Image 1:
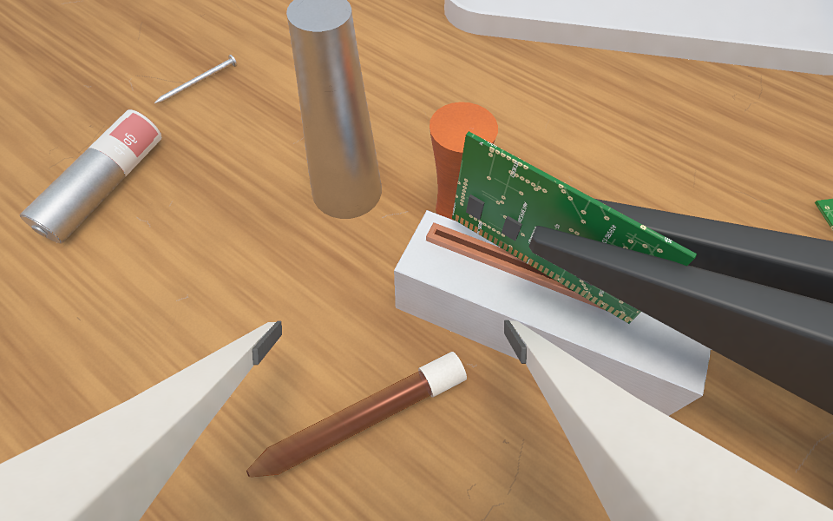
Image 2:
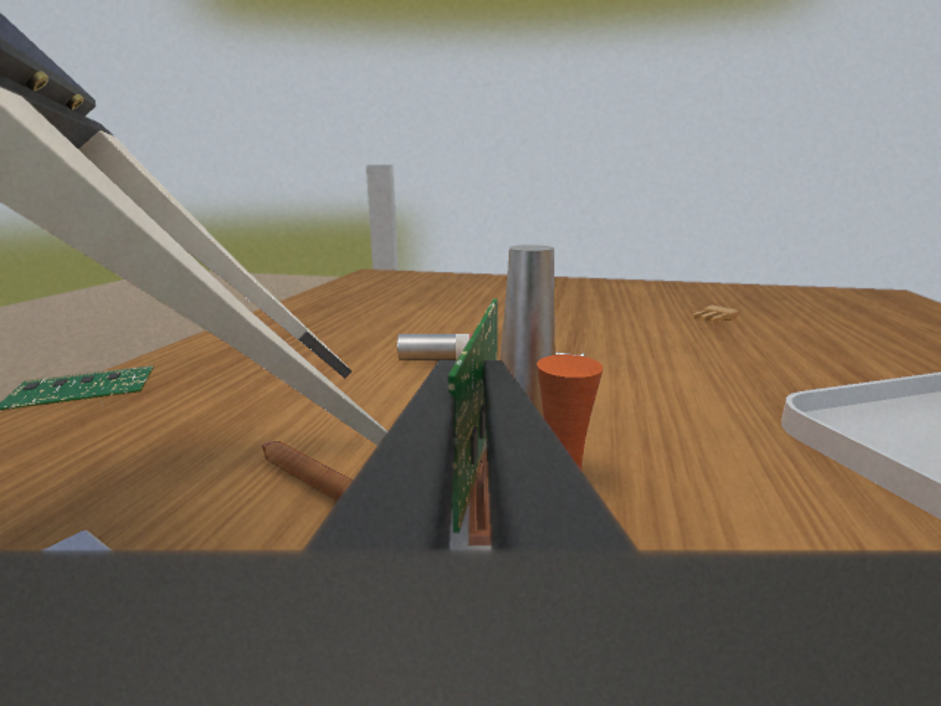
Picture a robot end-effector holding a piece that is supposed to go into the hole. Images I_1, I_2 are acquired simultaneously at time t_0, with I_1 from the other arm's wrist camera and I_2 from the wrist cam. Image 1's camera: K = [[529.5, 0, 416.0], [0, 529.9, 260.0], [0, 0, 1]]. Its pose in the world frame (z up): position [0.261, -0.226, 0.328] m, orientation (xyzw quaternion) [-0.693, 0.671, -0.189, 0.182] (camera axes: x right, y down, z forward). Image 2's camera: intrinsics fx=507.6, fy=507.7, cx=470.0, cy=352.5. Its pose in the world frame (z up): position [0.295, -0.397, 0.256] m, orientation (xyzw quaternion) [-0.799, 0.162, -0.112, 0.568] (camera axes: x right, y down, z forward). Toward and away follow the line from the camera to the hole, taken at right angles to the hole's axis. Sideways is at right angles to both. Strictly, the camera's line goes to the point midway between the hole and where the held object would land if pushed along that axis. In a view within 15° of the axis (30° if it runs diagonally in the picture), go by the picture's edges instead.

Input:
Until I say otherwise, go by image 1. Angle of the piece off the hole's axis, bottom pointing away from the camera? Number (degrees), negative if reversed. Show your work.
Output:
If it were straight, the piece would be seen about 33° from end-on
It's seen about 32° from end-on
Its top leans 33 - 32 = 1° toward the camera, so its bottom points away from the camera
Final answer: +1
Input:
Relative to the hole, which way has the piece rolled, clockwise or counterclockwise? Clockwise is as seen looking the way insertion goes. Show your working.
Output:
Across its bottom, its midline runs from (456, 219) to (626, 320)
Matched to the hole, that would run from (447, 232) to (632, 305)
So it's rolled about 11° clockwise
Final answer: Clockwise
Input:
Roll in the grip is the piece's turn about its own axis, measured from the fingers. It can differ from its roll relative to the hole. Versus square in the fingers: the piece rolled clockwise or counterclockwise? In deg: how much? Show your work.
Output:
Across its bottom, its midline runs from (456, 219) to (626, 320)
Square in the fingers, that would run from (447, 232) to (632, 305)
So it's rolled about 11° clockwise
Final answer: 11 deg clockwise
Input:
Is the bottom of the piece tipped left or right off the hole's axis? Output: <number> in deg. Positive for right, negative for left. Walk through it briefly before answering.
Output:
Bottom at (537, 267)
30 mm back along its center line: (560, 218)
If it were straight, that would be at (558, 217)
The difference has a component of 2.5 px right
At about 3.48 px/mm, that's 2.5 / 3.48 = 0.7 mm
Its top leans asin(0.7 / 30) = 1° that way, so its bottom points left
Final answer: -1
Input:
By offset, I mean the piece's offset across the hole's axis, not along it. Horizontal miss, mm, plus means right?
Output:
2.9 mm
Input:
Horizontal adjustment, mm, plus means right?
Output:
-2.9 mm
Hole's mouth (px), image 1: (528, 266)
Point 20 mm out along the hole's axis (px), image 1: (540, 234)
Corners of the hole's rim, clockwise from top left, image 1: (438, 229), (626, 300), (624, 306), (436, 233)
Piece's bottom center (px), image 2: (479, 459)
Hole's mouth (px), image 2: (478, 457)
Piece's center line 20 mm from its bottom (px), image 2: (479, 403)
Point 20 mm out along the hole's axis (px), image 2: (478, 401)
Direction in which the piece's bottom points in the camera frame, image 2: [0.02, 0.94, 0.35]
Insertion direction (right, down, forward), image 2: [0.01, 0.94, 0.33]
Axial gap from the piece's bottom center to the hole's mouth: 1.0 mm
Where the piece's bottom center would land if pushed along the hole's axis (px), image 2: (479, 462)
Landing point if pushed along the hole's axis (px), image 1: (536, 268)
